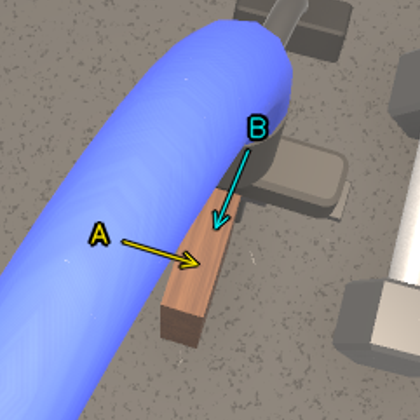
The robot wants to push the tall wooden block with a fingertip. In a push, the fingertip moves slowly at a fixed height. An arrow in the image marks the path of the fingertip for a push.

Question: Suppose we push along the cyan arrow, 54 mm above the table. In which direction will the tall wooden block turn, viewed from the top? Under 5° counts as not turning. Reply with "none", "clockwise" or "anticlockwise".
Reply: none
